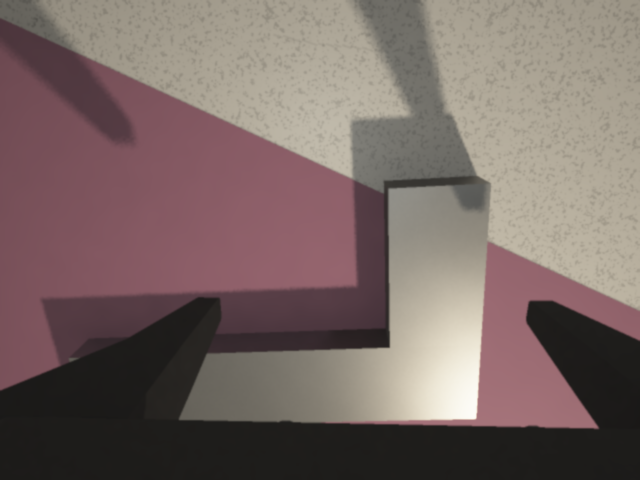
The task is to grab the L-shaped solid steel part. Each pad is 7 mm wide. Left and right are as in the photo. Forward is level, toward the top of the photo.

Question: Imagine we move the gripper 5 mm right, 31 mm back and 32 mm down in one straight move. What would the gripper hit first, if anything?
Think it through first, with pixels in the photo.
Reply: Path of the gripper's tip: (372, 308) to (375, 344)
Height above the table: 31 mm to -1 mm
After 34 mm, a finger hits the L-shaped solid steel part at (251, 353).
Answer: The L-shaped solid steel part

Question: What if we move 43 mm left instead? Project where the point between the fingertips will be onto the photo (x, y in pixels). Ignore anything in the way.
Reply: (218, 306)

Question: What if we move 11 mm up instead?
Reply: (373, 328)

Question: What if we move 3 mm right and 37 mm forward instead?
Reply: (389, 175)

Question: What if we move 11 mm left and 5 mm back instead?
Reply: (333, 325)

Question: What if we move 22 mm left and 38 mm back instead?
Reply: (296, 417)
